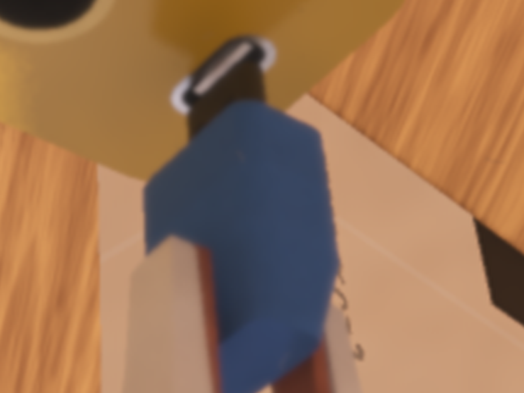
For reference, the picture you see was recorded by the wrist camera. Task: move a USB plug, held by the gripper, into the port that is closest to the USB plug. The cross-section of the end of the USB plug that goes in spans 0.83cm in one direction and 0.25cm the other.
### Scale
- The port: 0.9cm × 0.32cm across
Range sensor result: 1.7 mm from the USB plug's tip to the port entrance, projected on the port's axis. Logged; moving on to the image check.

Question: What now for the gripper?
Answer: It's lined up and straight, so push it straight in.
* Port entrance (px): (223, 76)
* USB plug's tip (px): (224, 91)
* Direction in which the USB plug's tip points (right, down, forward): [-0.02, -0.70, 0.71]
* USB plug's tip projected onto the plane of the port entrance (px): (222, 75)
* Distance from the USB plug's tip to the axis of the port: 0.1 mm
